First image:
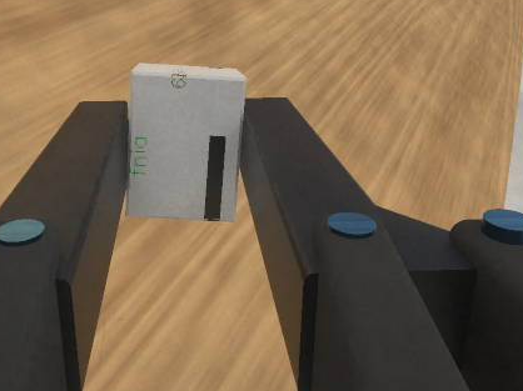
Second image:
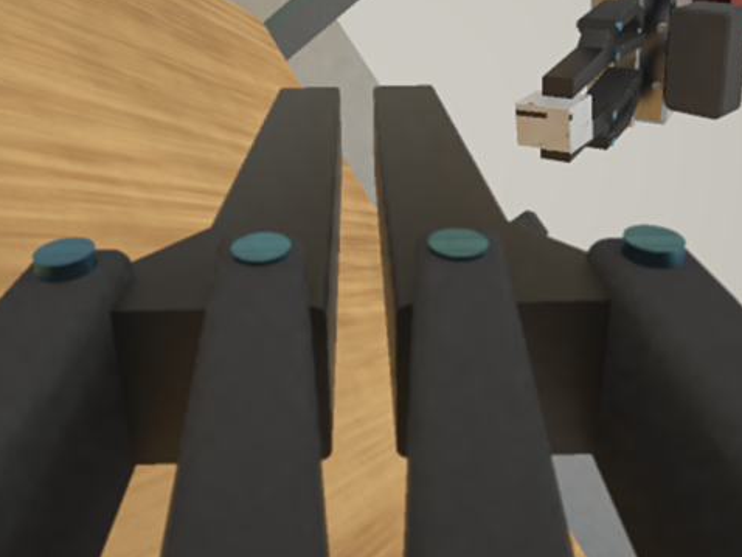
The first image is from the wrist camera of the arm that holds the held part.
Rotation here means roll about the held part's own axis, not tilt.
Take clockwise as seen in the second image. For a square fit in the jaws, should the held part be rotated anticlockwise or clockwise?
clockwise
